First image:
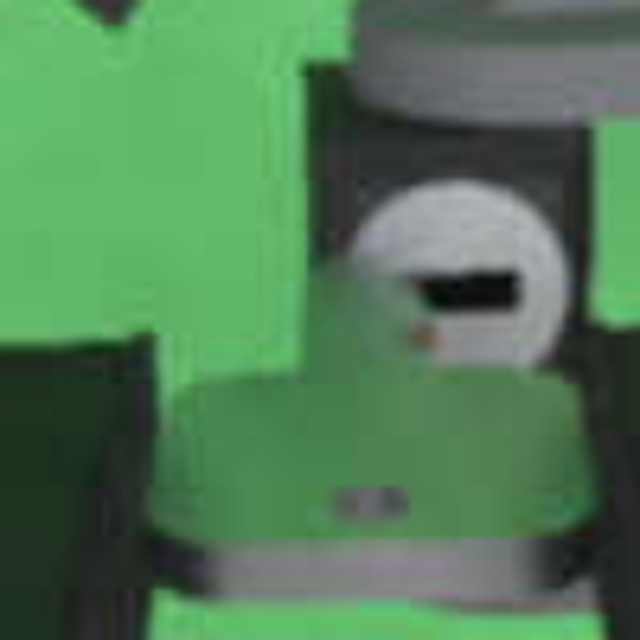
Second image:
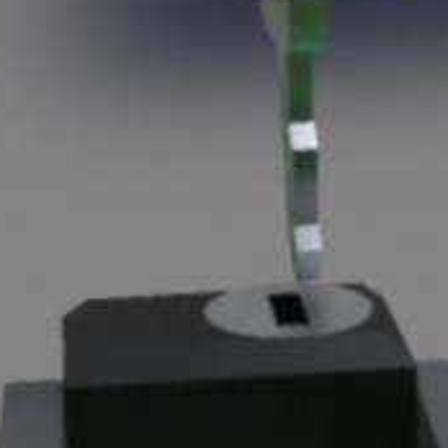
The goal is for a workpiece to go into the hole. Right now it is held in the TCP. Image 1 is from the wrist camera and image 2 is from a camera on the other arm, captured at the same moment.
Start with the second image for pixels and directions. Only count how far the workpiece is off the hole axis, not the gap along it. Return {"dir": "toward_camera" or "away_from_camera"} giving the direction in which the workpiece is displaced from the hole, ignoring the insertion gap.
{"dir": "away_from_camera"}
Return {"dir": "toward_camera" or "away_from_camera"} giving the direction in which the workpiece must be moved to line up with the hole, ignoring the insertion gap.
{"dir": "toward_camera"}
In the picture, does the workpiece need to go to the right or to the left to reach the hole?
It needs to go to the left.
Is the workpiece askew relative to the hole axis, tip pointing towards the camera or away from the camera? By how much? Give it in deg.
3 deg towards
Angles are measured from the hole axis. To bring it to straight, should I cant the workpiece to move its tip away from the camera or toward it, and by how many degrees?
Tip away from the camera, 3°
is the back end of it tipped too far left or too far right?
left
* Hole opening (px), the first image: (453, 292)
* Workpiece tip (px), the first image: (368, 266)
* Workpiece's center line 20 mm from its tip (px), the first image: (370, 399)
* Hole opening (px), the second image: (288, 309)
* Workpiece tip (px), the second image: (307, 277)
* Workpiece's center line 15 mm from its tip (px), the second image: (297, 96)
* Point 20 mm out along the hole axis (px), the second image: (281, 63)
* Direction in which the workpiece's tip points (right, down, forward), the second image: [0.08, 0.97, 0.24]
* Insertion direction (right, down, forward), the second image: [0.06, 0.95, 0.30]
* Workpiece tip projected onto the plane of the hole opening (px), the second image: (307, 288)
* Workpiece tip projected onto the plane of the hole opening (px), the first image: (367, 261)
